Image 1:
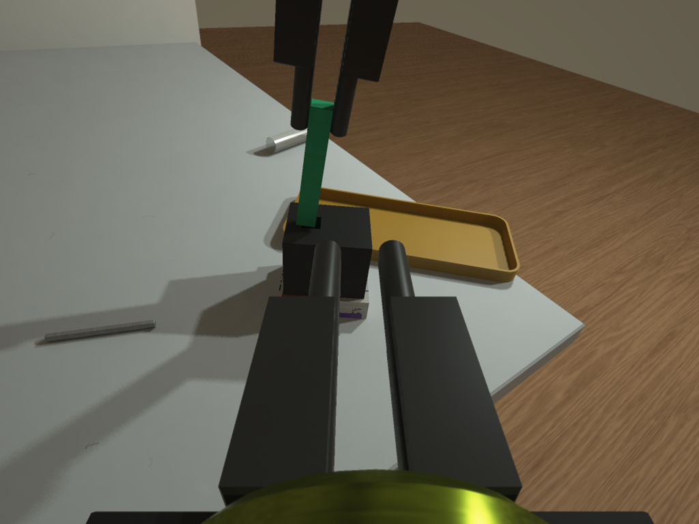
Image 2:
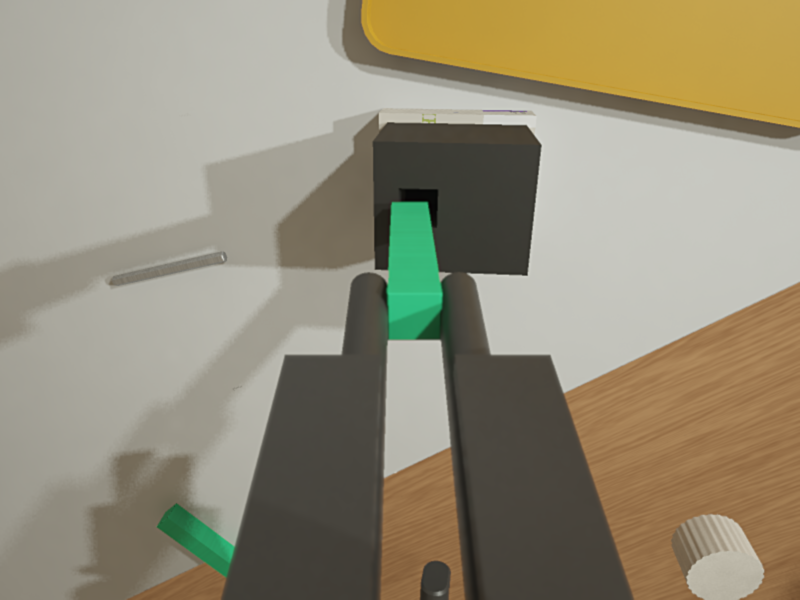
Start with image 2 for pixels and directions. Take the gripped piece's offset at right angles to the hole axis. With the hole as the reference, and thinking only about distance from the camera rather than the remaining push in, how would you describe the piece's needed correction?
Closer to the camera

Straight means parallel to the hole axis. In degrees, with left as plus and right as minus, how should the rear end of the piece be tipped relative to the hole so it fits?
+5°

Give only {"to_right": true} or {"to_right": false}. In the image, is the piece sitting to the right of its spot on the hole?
{"to_right": false}

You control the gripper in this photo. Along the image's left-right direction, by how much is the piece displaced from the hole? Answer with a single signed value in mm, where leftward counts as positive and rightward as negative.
+2 mm

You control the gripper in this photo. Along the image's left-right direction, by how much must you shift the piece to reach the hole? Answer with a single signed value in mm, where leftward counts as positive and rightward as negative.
-2 mm
